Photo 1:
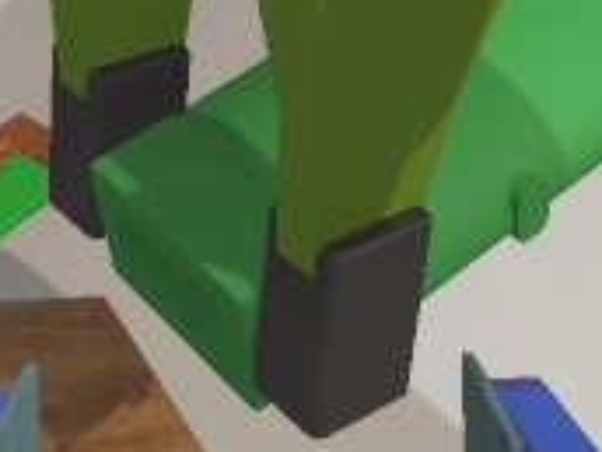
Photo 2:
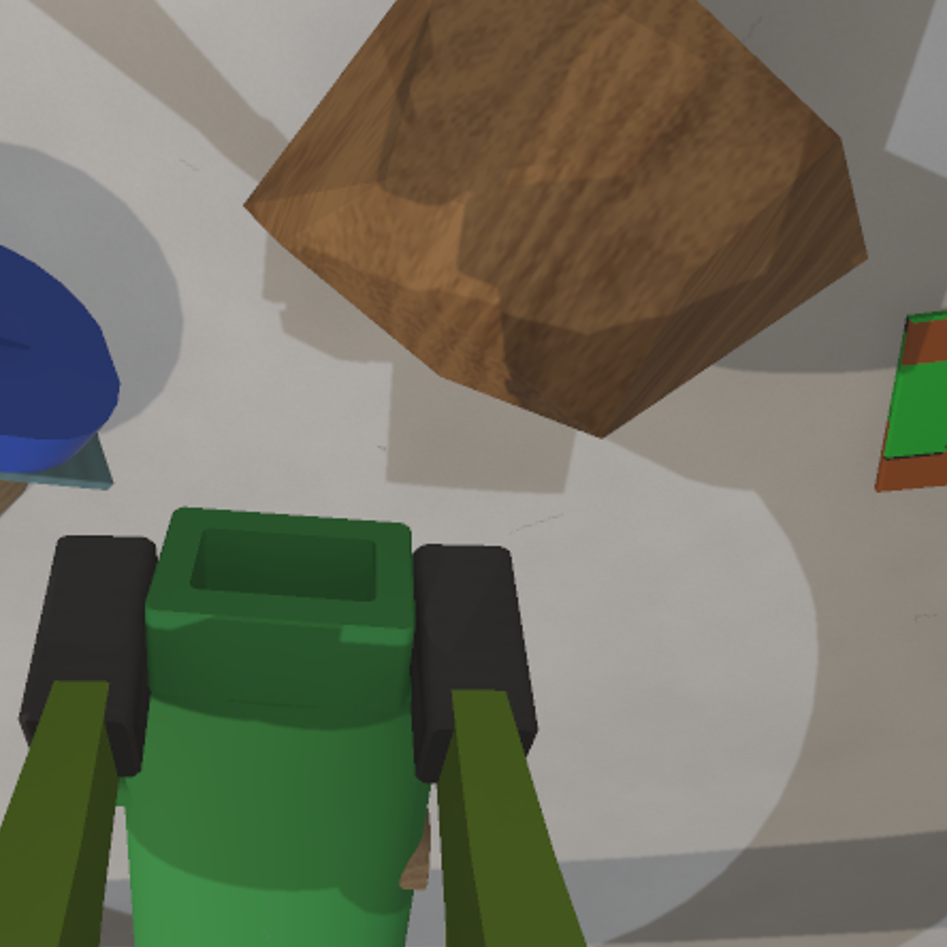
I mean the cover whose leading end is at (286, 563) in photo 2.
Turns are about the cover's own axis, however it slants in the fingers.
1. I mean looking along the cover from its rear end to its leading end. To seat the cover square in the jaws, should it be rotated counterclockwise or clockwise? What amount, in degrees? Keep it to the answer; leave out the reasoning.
clockwise, 3.6°
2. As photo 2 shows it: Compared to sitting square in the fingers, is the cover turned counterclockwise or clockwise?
clockwise
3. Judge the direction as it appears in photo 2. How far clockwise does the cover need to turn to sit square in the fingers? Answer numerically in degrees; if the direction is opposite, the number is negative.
-3.6
